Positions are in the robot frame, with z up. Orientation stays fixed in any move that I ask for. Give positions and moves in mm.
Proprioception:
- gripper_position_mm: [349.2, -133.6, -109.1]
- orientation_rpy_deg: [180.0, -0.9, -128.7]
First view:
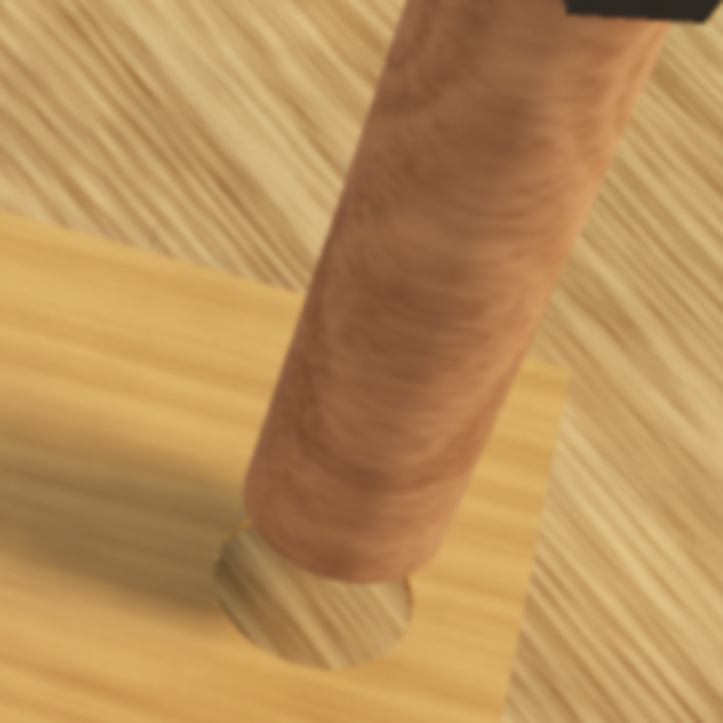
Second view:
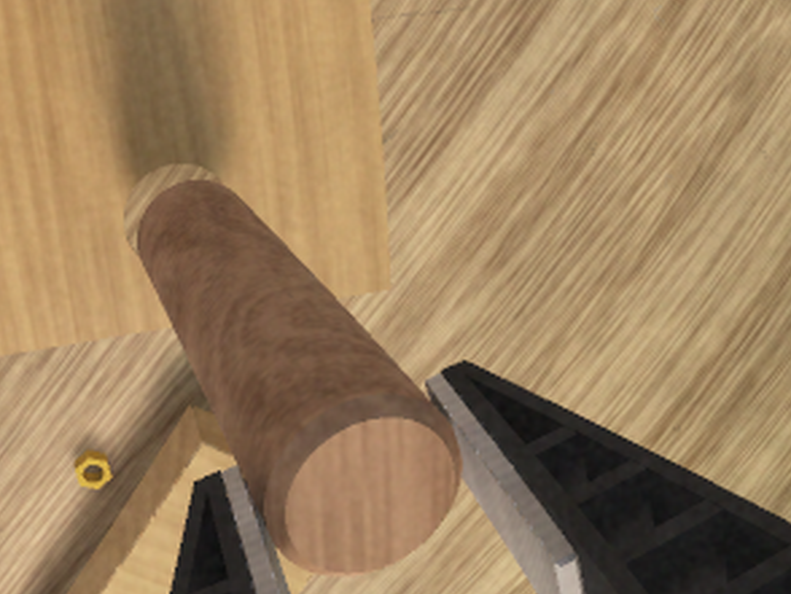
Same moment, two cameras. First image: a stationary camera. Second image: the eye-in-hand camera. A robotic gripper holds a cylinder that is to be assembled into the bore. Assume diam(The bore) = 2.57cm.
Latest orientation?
[180.0, -0.9, -128.7]

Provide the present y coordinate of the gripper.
-133.6 mm
